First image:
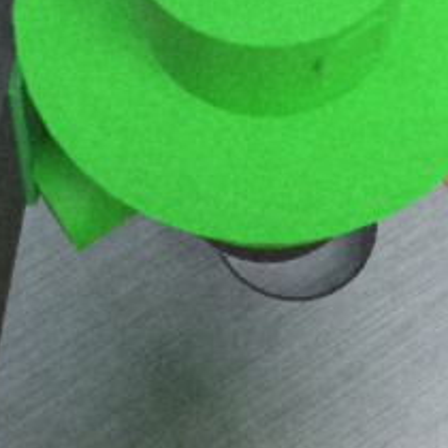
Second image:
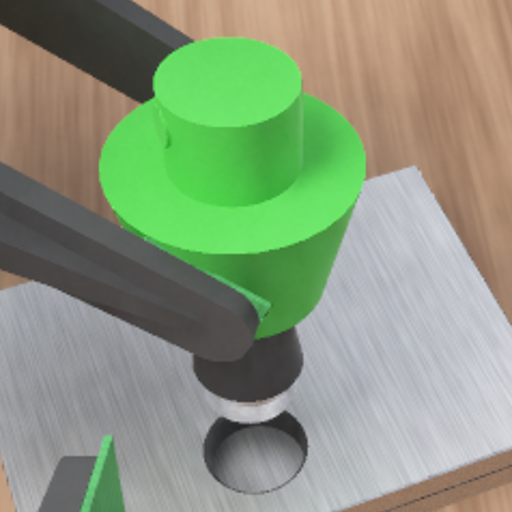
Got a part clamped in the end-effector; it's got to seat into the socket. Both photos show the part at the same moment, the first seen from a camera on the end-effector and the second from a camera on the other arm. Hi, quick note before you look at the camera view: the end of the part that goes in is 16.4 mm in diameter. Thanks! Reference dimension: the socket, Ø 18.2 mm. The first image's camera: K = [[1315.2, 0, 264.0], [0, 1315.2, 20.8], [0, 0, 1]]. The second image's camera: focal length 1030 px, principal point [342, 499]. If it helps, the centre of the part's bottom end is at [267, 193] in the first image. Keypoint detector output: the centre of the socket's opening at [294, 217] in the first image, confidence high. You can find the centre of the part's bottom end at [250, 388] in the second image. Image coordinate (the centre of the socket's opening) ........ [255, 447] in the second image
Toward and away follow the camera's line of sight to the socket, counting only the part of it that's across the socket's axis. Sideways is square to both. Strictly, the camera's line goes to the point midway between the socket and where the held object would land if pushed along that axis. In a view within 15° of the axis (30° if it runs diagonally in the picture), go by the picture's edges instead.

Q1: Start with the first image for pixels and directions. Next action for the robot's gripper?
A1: Swing the part's back end 6° right, pivoting on its tip. Shift the part 3.8 mm right and 2.7 mm farther from the camera. Then slide it straight in.
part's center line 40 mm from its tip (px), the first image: [268, 43]
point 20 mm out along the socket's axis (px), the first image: [318, 164]
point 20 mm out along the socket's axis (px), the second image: [246, 387]
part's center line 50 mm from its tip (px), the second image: [233, 154]
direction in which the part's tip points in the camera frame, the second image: [-0.03, 0.55, 0.83]
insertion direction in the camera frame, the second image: [0.00, 0.47, 0.89]
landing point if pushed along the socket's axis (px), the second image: [255, 426]
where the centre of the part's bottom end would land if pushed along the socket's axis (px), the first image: [255, 224]
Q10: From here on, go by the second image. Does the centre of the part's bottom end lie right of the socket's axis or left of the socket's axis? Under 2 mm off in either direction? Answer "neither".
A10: neither
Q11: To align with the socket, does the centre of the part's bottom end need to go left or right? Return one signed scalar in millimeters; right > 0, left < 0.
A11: -0.6
